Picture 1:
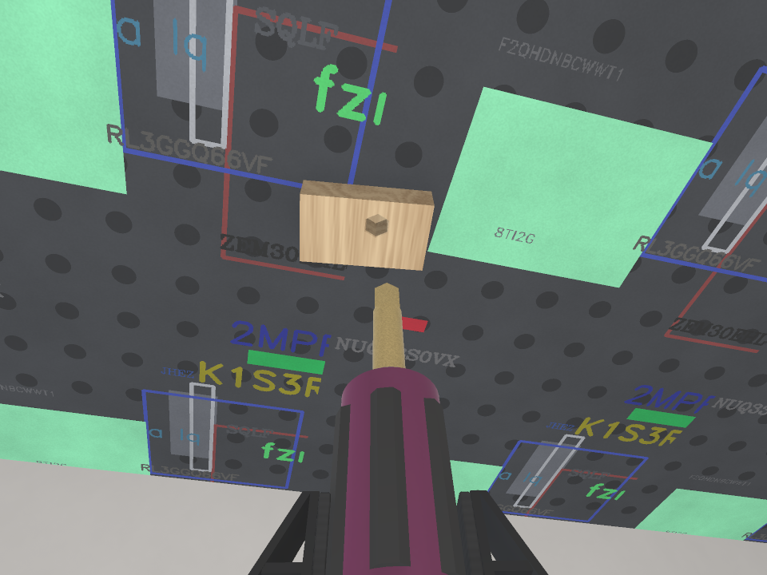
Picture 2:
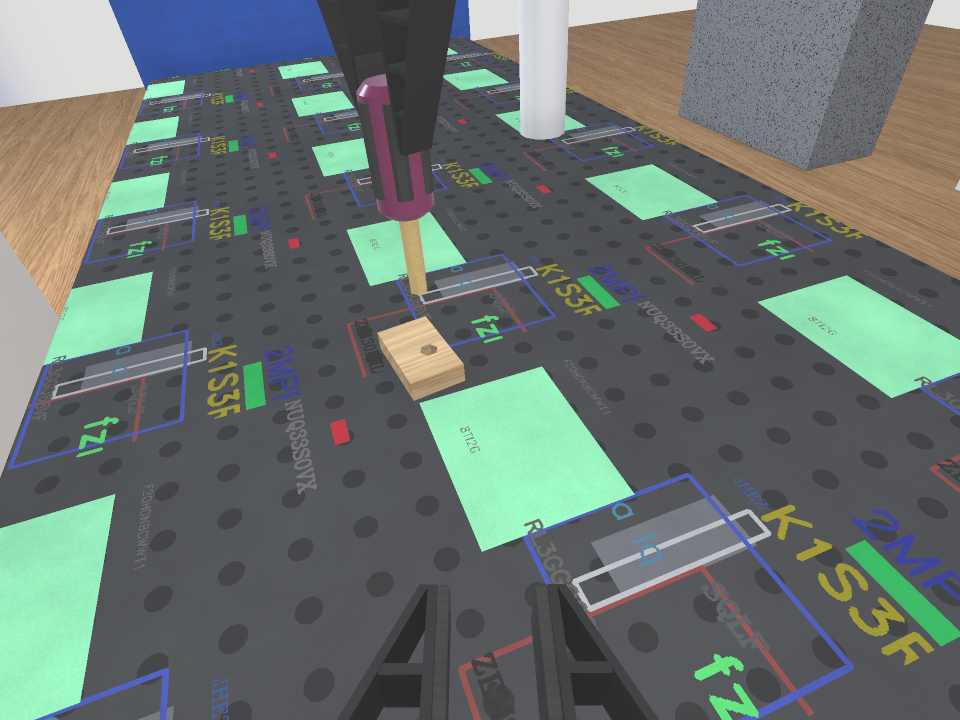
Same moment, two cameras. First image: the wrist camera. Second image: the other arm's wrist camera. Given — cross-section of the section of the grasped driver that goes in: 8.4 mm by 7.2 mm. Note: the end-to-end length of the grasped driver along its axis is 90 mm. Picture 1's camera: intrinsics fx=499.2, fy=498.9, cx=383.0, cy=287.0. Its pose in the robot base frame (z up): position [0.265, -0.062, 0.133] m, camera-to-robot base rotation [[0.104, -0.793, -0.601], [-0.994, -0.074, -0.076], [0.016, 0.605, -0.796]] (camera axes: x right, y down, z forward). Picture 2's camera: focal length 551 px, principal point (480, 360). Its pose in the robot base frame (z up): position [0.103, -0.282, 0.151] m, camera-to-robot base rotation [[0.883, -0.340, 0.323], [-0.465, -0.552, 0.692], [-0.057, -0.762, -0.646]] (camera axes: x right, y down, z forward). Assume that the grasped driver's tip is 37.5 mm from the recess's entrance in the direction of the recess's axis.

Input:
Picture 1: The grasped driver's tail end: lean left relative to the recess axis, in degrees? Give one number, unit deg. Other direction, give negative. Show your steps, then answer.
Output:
Tip at (386, 292)
50 mm back along its center line: (391, 427)
If it were straight, that would be at (391, 427)
The difference has a component of 0.0 px right
At about 4.39 px/mm, that's 0.0 / 4.39 = 0.0 mm
Its tail end leans asin(0.0 / 50) = 0° that way
=> 0

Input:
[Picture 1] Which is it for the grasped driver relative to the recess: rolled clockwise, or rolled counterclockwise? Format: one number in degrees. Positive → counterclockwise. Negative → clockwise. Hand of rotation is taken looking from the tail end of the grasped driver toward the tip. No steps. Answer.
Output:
5
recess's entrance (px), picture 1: (377, 226)
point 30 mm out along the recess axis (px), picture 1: (377, 273)
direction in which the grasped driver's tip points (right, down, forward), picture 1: [-0.02, -0.61, 0.80]
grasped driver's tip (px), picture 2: (419, 291)
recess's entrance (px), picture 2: (428, 349)
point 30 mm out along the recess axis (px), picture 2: (421, 300)
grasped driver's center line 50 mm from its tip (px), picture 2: (403, 187)
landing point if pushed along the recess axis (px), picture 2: (428, 353)
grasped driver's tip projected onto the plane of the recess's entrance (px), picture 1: (384, 229)
